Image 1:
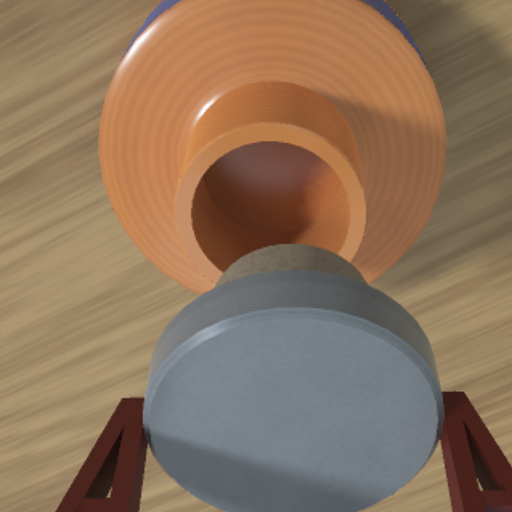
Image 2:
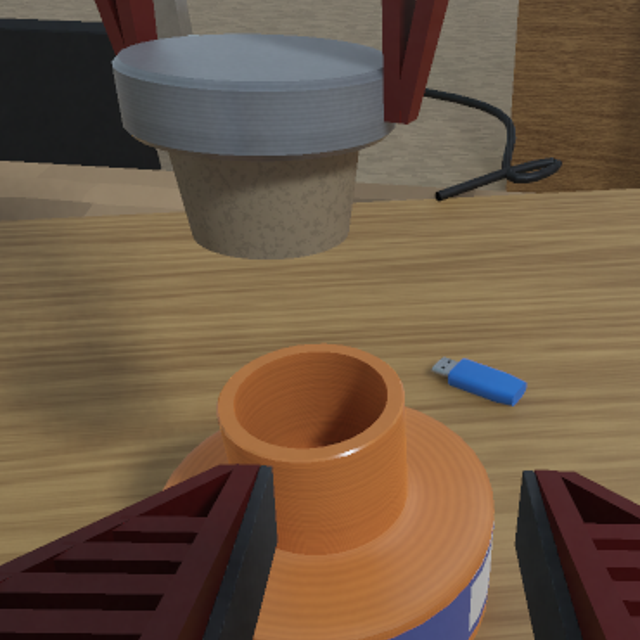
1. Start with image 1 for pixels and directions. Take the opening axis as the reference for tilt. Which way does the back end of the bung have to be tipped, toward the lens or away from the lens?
Toward the lens
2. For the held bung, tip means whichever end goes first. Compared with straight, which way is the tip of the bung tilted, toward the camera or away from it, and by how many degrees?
Toward the camera, 8°
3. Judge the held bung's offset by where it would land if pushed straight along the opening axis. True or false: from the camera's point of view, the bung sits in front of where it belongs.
False
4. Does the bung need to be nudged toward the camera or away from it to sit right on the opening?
Toward it
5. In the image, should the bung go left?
Yes
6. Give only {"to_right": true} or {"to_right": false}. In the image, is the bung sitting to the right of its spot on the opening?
{"to_right": true}
